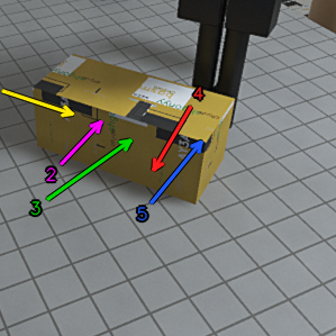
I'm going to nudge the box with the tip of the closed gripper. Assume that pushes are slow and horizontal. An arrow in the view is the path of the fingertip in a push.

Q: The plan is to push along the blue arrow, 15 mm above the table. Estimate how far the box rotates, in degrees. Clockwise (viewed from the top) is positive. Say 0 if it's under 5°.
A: -35
